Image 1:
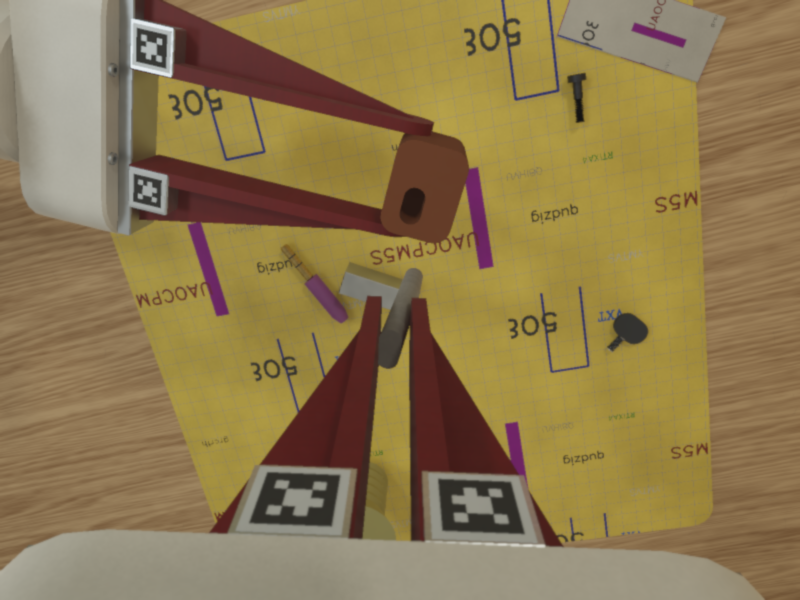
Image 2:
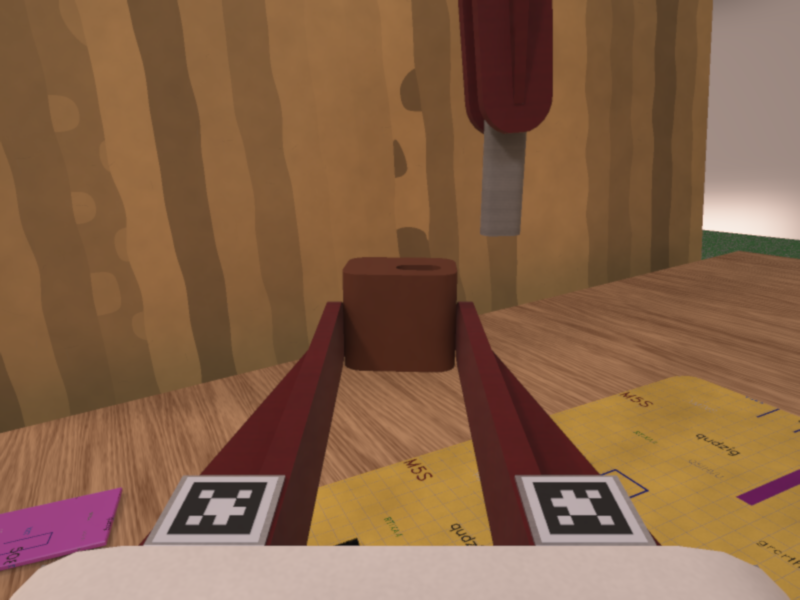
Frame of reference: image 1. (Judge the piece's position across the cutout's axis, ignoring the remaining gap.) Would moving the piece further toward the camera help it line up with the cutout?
Yes
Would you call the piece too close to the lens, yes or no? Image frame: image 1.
No
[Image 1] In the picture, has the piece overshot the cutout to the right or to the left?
It has overshot to the right.
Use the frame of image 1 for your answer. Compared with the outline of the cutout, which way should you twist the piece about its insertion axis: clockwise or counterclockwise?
Twist it clockwise.
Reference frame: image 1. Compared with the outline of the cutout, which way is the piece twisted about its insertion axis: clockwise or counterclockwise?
It's twisted counterclockwise.
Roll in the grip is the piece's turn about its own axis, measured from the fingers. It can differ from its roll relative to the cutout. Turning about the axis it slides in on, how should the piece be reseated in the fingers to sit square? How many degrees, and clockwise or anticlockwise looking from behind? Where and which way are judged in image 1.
6 degrees anticlockwise
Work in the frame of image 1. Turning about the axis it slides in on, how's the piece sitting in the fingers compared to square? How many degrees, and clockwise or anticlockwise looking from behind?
6 degrees clockwise
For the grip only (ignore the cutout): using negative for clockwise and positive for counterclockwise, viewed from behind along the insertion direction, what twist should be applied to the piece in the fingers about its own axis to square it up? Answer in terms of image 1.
6°
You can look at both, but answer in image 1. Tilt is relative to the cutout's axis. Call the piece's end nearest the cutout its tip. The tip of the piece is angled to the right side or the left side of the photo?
It is angled to the right side.
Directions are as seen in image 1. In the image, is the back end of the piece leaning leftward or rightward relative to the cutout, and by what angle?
Leftward, 5°
